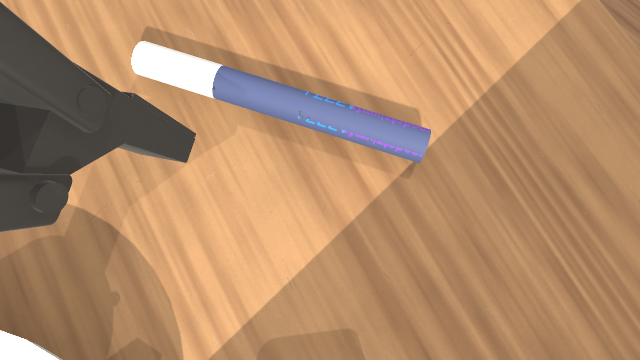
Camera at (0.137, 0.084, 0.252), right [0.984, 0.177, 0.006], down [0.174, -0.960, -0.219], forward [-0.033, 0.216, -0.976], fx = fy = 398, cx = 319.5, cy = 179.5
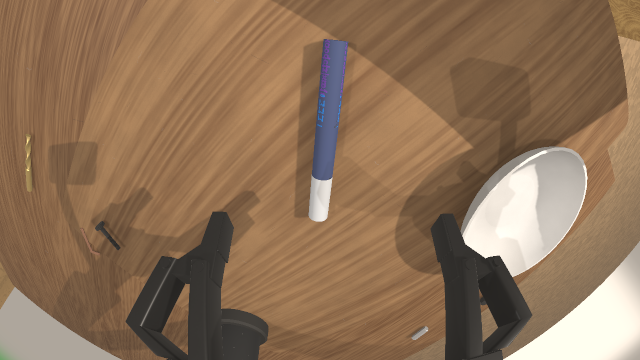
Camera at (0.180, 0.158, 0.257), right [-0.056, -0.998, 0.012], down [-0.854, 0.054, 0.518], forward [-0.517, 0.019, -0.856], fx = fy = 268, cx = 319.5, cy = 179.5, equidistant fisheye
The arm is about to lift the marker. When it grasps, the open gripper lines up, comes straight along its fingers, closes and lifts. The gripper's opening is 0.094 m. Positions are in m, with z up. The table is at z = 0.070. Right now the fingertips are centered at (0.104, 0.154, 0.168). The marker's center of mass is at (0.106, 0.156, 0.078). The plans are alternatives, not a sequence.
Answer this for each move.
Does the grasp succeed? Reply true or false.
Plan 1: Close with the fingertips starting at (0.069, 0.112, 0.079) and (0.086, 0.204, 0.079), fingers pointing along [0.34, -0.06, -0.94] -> true
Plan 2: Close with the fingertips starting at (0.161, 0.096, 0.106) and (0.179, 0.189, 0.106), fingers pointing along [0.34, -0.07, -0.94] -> false
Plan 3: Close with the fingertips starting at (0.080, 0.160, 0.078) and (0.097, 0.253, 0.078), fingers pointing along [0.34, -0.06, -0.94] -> false
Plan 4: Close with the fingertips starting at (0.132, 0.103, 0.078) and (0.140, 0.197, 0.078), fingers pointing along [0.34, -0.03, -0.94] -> true
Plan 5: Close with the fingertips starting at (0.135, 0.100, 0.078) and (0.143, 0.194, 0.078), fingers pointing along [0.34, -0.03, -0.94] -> true
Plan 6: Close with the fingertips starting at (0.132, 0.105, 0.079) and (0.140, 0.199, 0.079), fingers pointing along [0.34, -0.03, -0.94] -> true
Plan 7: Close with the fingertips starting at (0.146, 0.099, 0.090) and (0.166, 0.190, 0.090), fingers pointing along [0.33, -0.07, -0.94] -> false
